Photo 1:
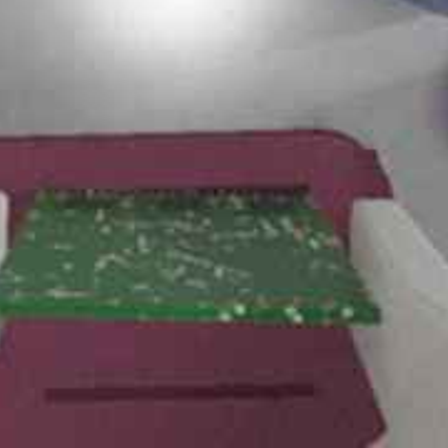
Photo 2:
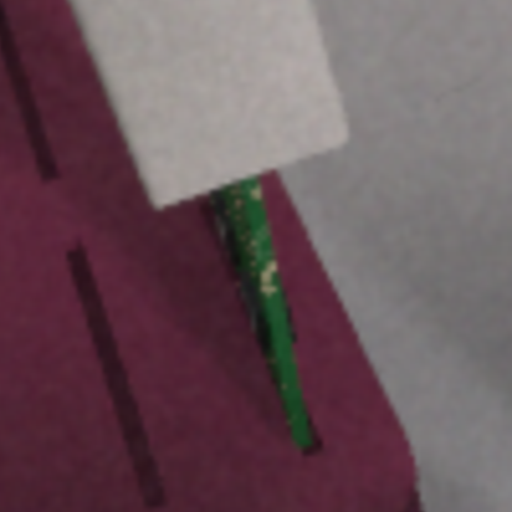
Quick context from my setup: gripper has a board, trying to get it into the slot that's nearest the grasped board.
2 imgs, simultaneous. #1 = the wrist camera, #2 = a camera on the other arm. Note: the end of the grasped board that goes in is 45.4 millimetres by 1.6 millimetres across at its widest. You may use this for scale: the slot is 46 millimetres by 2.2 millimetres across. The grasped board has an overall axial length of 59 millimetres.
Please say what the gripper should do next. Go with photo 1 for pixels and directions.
Roll the board 3° counterclockwise, as seen from its tail end. Then push it straight in.
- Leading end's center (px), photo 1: [175, 195]
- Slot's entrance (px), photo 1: [175, 194]
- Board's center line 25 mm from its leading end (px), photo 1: [176, 233]
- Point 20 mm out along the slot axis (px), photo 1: [175, 223]
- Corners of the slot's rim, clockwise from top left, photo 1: [41, 190], [309, 184], [310, 197], [41, 203]
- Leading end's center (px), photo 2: [255, 308]
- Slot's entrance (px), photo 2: [256, 317]
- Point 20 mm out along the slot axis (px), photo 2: [225, 173]
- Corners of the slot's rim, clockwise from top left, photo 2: [197, 203], [215, 198], [325, 451], [304, 458]
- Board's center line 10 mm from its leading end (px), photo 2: [240, 238]
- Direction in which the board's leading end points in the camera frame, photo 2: [0.03, 0.78, 0.62]
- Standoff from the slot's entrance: 1 mm
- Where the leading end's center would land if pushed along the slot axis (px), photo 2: [257, 317]
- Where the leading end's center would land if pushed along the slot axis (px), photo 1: [175, 193]
